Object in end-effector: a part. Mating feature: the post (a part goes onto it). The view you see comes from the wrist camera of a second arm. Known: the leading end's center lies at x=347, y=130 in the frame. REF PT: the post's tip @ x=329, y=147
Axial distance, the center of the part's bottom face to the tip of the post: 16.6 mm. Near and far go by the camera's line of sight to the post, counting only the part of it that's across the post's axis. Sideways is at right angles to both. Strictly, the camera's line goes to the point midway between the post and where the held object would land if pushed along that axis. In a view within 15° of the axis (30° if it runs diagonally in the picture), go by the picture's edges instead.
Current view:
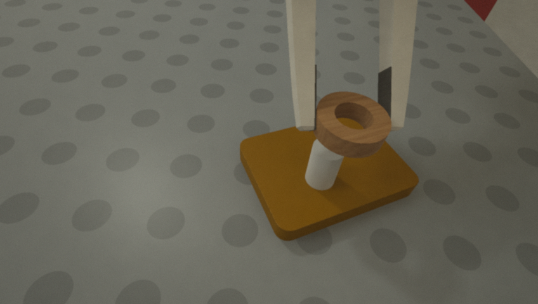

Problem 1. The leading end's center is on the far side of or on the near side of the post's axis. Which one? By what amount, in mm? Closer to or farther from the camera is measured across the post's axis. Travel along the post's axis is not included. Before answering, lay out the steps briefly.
Leading end at x=347, y=130, post at x=329, y=147
Gap along the axis ≈ 16.6 mm
Pushed straight on, it lands at x=339, y=152
Its miss has a component of 1.1 px to the near side
Scale that way ≈ 1.24 px/mm
Offset = 1.1 / 1.24 = 0.9 mm
Answer: near side, 0.9 mm
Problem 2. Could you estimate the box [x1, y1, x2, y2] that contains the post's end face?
[312, 136, 345, 160]
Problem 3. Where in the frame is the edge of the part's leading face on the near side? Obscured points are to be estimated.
x=339, y=155
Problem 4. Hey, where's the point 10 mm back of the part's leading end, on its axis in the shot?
x=353, y=116
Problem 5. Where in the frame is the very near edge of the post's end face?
x=325, y=159
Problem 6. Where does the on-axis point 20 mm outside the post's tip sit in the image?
x=337, y=121
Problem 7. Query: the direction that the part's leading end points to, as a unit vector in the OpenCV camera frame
[-0.10, 0.63, 0.77]
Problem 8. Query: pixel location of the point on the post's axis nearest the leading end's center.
x=336, y=126
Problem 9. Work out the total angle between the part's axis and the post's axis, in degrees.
3°
